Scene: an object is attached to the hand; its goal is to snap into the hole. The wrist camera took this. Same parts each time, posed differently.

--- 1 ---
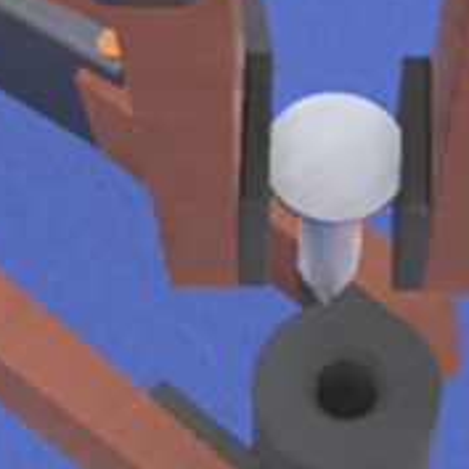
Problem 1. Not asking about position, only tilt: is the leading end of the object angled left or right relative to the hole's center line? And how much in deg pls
0°
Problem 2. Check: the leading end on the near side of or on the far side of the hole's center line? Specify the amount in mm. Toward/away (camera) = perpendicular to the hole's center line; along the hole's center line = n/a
far side, 6 mm
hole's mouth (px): [346, 386]

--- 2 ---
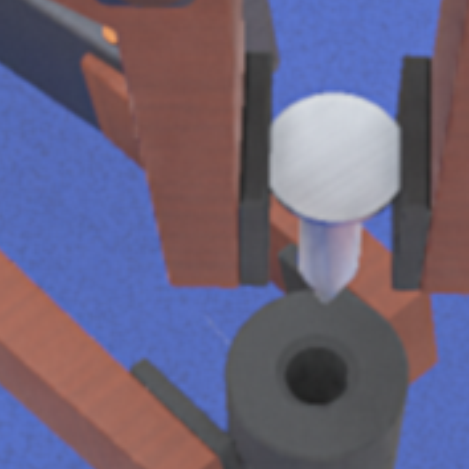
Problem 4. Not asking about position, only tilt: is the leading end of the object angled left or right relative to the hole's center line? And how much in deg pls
0°
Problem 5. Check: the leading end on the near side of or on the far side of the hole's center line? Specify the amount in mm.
far side, 3 mm
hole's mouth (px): [317, 372]

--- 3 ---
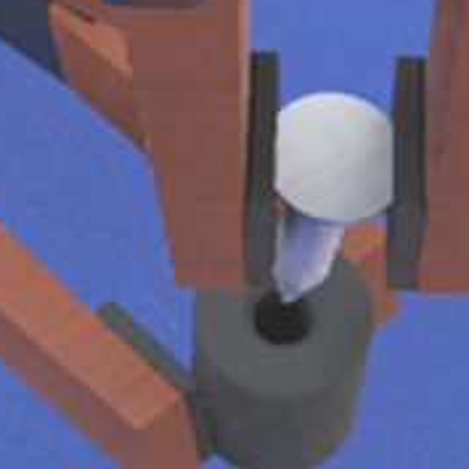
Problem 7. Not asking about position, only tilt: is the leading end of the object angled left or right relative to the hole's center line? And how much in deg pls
left, 5°
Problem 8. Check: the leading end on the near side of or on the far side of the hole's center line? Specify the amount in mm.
near side, 4 mm
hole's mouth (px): [283, 313]

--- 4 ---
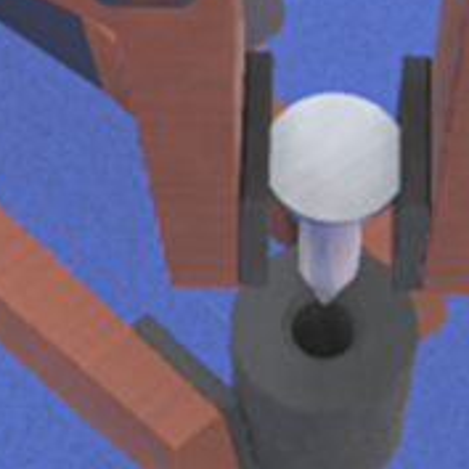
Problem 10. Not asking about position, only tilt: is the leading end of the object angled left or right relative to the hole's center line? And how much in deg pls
0°
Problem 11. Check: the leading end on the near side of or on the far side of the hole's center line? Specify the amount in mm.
0 mm
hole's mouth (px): [324, 325]

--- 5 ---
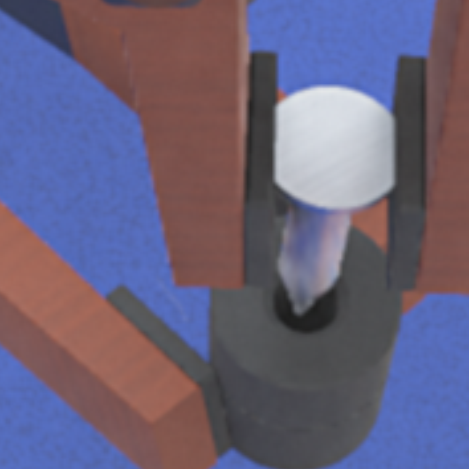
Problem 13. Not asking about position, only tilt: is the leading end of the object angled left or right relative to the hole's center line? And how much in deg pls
left, 2°
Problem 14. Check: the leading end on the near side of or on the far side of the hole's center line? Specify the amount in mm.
near side, 1 mm
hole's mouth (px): [306, 298]

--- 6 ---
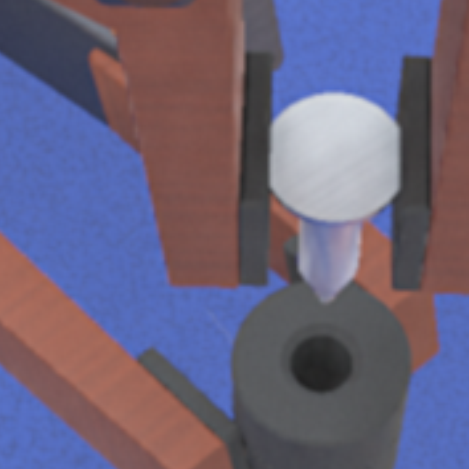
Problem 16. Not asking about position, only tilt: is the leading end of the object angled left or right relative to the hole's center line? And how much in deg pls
0°
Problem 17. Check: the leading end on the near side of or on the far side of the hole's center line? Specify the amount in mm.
0 mm
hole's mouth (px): [321, 360]

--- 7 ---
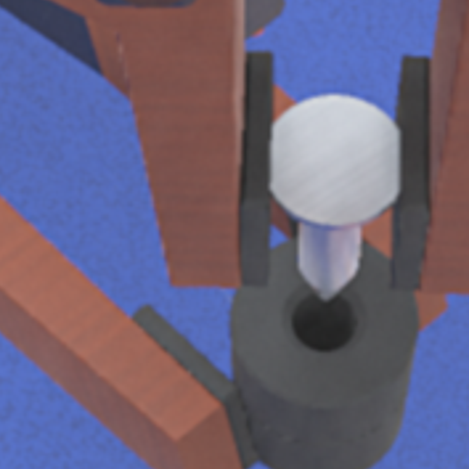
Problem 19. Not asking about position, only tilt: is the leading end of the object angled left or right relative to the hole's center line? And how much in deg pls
0°
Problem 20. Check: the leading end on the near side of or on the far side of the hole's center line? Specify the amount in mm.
0 mm
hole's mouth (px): [324, 317]

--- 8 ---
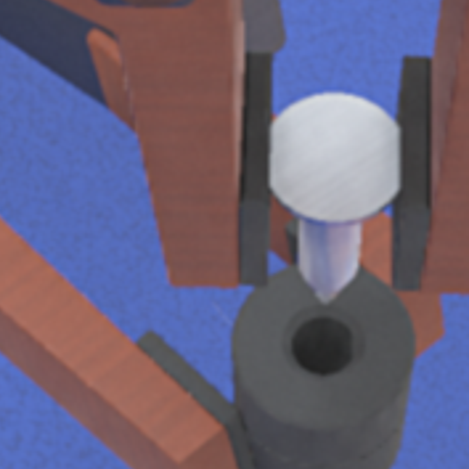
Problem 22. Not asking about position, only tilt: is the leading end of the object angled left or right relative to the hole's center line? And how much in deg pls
0°
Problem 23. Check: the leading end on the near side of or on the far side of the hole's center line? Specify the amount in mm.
0 mm
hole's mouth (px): [323, 342]
